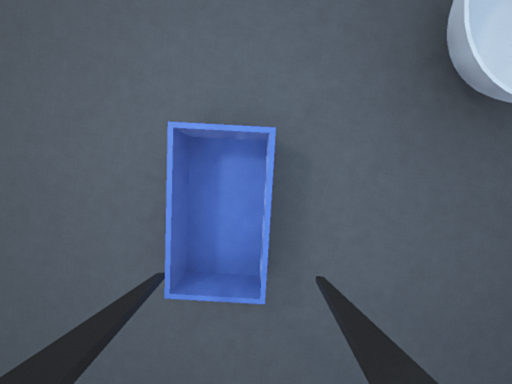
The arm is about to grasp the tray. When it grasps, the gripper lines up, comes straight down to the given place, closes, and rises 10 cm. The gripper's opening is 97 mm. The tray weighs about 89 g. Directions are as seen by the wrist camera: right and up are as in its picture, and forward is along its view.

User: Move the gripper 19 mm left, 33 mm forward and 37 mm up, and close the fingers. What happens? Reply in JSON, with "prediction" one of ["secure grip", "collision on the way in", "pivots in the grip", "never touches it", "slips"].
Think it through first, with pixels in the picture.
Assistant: Open fingertips: (158, 213) and (280, 215)
Their height above the table: 35 mm
Way in: clear.
The fingers overlap it by 7 mm from their tips.
Width at the pads: 79 mm
Once gripped, the pads press on it head-on.
Weight: about 89 g
Center of mass: (223, 210), 5 mm horizontally from the middle of where it's gripped
The pads can hold that.
Answer: {"prediction": "secure grip"}

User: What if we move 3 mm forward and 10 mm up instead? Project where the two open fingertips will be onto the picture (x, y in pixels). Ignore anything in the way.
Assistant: (167, 257) and (314, 261)

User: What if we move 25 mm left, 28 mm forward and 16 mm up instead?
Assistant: (148, 240) and (272, 243)
